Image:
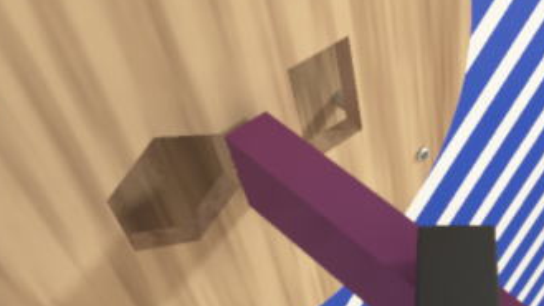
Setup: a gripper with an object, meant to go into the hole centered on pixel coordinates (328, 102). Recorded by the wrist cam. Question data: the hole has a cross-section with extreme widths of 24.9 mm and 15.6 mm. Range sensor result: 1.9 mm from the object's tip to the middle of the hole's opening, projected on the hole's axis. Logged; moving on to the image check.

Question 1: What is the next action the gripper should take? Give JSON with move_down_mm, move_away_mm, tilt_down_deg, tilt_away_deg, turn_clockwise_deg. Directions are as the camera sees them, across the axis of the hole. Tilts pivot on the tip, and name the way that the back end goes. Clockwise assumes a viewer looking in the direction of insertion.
{"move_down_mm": -18.2, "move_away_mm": 9.4, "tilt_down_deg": 0, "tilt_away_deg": 0, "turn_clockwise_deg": 1}
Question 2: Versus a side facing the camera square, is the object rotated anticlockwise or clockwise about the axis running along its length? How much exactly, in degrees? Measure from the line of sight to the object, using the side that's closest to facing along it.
Clockwise, 25°
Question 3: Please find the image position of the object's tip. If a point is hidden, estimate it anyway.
(255, 158)
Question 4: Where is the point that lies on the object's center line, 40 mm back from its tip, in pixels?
(392, 267)
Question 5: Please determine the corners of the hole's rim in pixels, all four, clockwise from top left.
(287, 69), (348, 35), (362, 129), (309, 163)
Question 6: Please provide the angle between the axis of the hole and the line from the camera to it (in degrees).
49°
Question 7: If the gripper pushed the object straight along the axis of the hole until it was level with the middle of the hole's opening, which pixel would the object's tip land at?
(249, 153)
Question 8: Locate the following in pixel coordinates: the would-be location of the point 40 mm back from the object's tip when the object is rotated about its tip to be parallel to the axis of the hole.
(392, 267)
